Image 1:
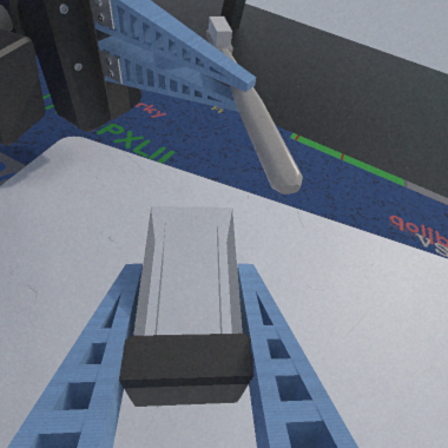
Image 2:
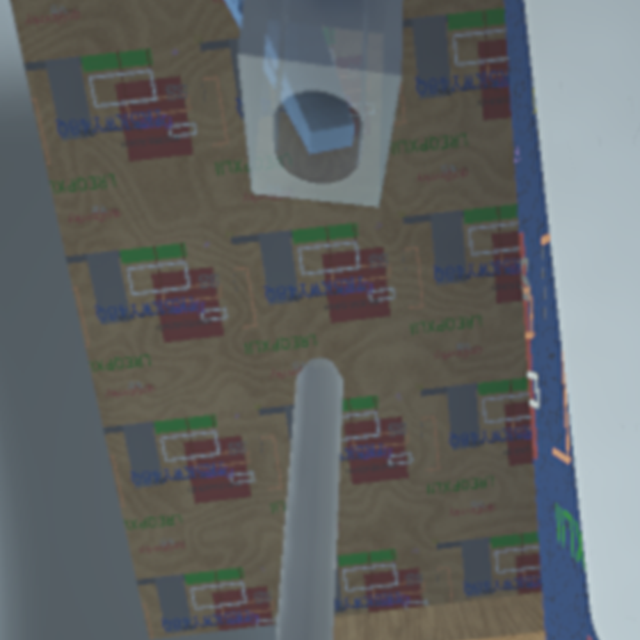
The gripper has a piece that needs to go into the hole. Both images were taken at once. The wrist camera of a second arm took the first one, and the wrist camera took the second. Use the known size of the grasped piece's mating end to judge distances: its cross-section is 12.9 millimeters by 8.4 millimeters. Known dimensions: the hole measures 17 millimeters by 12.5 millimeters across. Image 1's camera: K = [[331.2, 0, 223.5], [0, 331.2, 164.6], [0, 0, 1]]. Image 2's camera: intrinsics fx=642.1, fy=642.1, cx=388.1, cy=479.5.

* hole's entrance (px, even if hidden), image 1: (191, 225)
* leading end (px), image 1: (290, 189)
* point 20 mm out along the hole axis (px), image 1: (192, 179)
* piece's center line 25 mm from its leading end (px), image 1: (269, 144)
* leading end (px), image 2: (320, 370)
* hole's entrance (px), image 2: (318, 141)
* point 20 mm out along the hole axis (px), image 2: (310, 265)
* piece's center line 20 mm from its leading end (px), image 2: (314, 464)
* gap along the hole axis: 18.1 mm
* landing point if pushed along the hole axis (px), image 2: (324, 285)
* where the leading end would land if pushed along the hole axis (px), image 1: (300, 230)

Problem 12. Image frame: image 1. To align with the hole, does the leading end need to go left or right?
left

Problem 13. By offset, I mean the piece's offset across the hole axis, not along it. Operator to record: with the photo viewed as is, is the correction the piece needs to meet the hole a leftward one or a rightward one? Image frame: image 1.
Leftward

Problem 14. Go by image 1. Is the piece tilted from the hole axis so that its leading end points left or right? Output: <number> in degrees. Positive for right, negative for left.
+11

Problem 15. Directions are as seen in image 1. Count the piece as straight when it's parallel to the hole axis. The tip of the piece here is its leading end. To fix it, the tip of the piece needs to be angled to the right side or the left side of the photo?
It needs to be angled to the left side.

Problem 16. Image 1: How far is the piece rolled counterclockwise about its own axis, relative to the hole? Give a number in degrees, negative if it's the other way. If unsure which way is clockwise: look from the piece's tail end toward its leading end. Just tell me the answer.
+1

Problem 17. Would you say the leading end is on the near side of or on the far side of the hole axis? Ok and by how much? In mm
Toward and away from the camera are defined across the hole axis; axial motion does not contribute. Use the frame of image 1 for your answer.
far side, 9.5 mm

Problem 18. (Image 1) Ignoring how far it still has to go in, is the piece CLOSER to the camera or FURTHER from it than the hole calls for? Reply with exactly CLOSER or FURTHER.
FURTHER

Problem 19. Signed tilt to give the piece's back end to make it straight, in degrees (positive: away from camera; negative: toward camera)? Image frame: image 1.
+3°

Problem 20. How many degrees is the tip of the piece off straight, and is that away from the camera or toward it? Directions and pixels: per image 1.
3°, away from the camera

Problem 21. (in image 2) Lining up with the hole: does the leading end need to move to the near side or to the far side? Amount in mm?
near side, 36.7 mm

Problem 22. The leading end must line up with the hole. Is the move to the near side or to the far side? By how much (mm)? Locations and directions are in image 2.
near side, 36.7 mm
